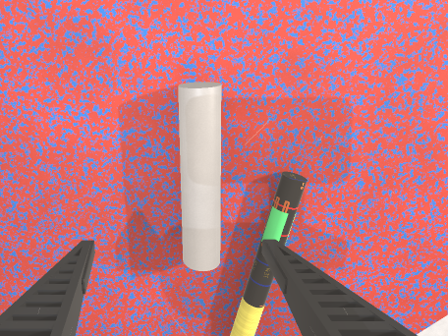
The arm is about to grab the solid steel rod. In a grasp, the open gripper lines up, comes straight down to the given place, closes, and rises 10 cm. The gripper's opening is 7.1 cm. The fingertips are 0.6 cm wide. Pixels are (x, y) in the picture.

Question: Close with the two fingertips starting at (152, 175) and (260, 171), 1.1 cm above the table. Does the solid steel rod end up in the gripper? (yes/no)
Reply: yes
